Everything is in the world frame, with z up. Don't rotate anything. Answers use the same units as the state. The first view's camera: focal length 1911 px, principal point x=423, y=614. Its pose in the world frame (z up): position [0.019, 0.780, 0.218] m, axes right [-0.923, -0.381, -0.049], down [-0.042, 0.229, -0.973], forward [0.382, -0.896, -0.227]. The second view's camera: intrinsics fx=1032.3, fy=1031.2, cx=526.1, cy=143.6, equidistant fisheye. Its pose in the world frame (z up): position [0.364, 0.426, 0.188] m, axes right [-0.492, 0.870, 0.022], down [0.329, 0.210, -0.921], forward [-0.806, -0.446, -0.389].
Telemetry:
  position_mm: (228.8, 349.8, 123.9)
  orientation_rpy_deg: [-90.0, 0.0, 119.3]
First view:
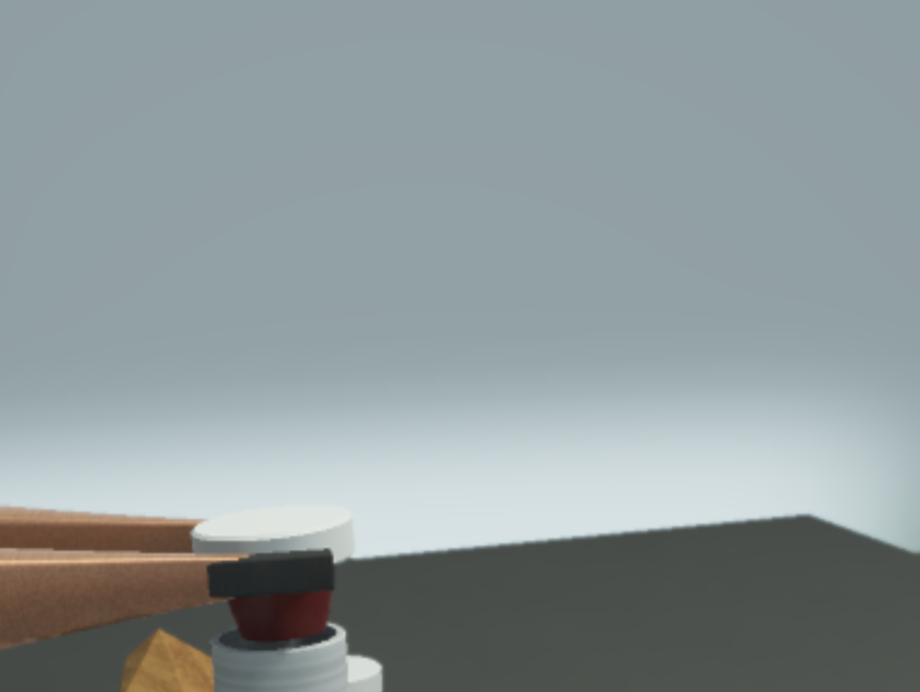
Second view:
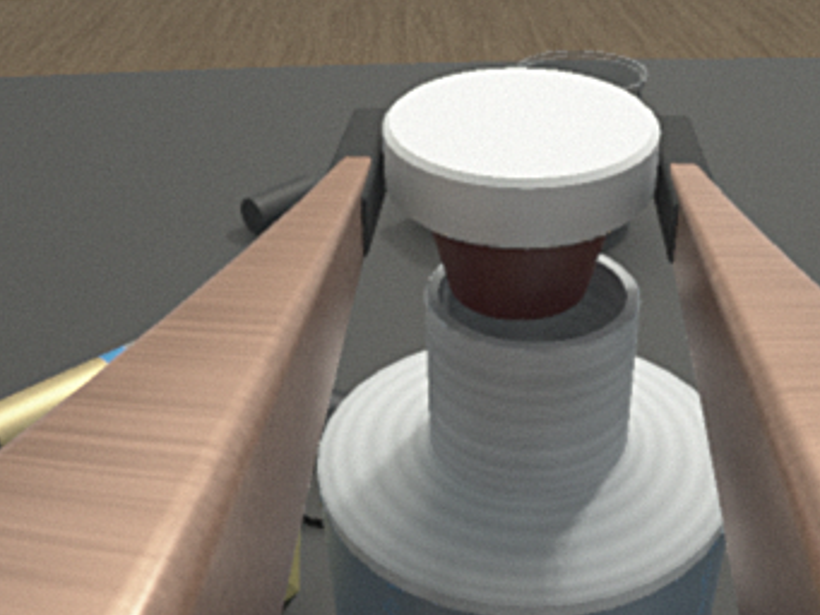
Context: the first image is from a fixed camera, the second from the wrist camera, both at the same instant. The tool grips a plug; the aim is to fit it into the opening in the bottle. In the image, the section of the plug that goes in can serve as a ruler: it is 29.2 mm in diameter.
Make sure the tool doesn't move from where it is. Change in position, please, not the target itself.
(0.0, 0.0, 0.0)
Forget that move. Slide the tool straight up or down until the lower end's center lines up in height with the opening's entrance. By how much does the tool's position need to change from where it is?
(0.0, 0.0, -0.7)
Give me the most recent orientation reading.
[-90.0, 0.0, 119.3]
